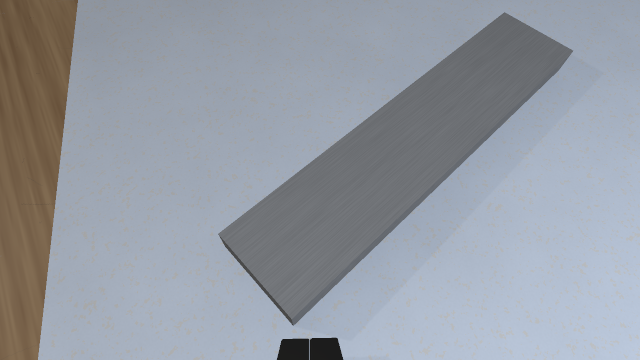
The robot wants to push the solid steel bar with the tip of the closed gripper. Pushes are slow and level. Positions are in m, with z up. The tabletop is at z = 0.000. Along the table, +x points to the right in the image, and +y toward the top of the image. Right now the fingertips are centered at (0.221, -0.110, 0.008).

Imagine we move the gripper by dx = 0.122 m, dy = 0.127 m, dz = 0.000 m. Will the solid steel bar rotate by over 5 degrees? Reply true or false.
false
